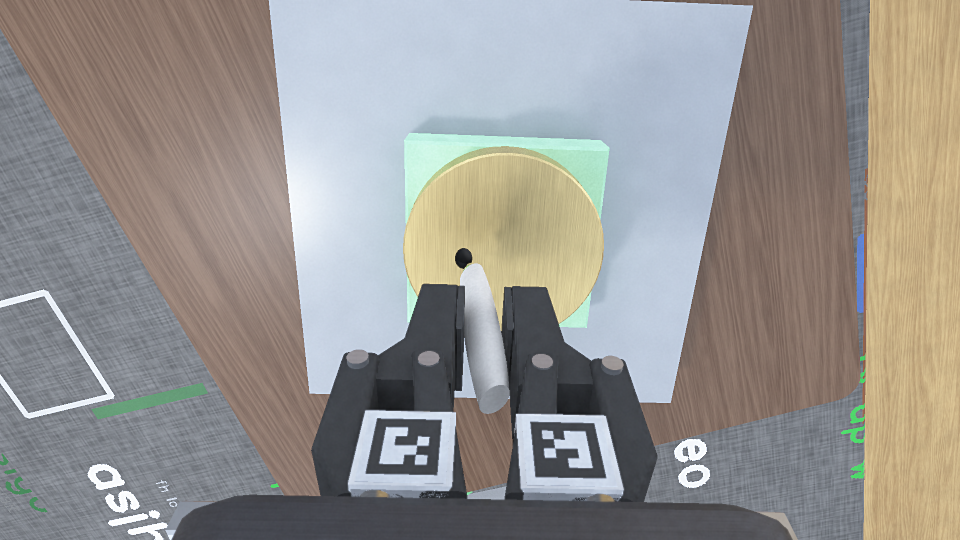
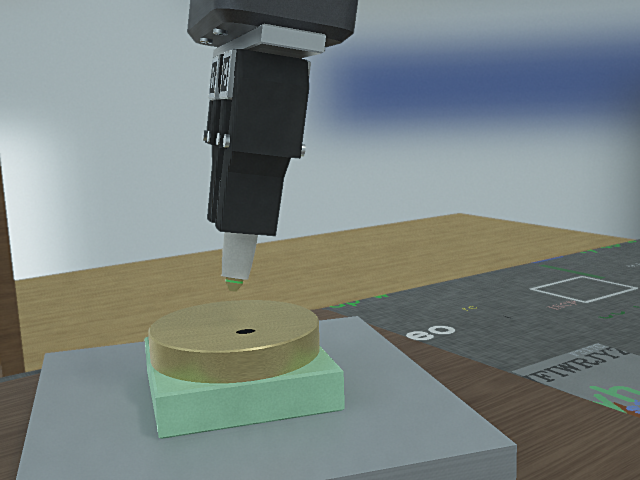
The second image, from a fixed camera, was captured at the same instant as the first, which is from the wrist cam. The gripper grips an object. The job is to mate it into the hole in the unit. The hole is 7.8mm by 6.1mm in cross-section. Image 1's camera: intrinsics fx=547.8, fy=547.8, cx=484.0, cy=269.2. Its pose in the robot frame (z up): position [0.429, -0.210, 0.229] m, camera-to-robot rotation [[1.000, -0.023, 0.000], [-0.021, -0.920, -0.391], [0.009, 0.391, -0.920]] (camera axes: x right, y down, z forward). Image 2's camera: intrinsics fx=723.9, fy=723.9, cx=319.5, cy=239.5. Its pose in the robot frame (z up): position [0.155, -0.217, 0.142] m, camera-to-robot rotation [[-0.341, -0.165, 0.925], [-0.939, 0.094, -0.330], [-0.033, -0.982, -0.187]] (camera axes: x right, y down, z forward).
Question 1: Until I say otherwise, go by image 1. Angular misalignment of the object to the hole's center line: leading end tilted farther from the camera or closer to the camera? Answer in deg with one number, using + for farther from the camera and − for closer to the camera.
-13
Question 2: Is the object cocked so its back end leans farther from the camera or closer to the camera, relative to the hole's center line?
farther
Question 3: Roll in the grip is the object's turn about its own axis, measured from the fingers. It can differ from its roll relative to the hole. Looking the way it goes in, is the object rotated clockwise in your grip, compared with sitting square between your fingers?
Yes
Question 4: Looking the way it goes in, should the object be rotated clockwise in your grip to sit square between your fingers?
No
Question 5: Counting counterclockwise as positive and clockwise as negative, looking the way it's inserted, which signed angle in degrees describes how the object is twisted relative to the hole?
-21°
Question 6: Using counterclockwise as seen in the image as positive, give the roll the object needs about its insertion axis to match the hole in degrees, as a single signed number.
21
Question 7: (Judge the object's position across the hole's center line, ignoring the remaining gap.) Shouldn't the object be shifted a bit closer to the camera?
No
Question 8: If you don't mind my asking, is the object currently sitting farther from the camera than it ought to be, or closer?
closer
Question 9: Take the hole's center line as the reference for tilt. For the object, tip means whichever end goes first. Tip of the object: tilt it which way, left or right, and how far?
8° to the right
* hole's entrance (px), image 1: (463, 258)
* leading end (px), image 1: (469, 266)
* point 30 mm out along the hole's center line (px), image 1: (460, 296)
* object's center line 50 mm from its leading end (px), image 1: (492, 387)
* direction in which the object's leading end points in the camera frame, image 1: [-0.13, -0.59, 0.80]
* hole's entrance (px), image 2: (245, 331)
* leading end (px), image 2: (232, 291)
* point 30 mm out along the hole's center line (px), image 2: (241, 256)
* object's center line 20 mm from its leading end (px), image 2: (240, 240)
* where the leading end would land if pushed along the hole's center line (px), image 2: (235, 330)
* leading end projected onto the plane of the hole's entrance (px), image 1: (470, 248)
